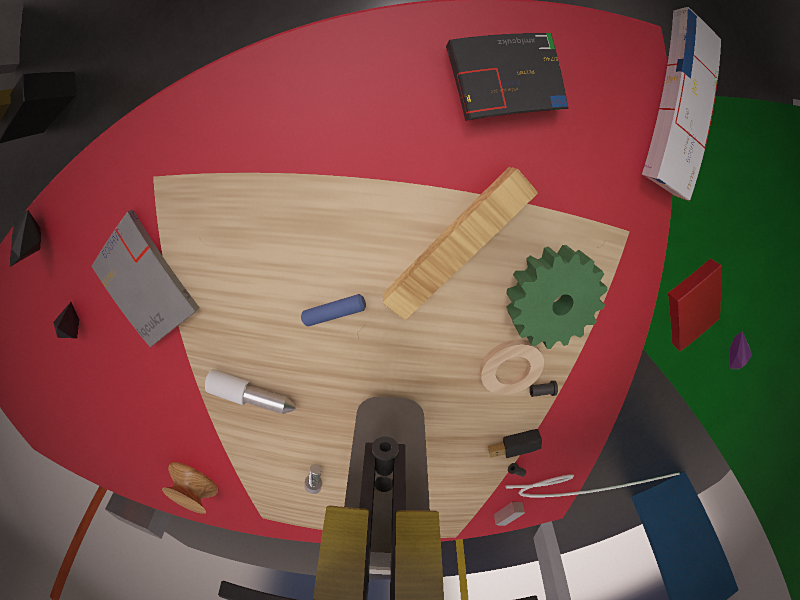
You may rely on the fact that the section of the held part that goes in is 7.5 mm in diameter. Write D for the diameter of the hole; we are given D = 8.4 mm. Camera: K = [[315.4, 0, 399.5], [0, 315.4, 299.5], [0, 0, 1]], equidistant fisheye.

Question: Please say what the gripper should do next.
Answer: It's lined up and straight, so guide it straight in.
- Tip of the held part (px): [384, 468]
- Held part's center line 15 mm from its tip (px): [385, 449]
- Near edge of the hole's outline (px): [383, 491]
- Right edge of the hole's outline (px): [392, 484]
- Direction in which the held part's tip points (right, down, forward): [-0.06, 0.88, 0.48]
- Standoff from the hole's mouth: 15.2 mm
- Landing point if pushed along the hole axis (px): [383, 484]
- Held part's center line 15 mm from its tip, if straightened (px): [385, 449]
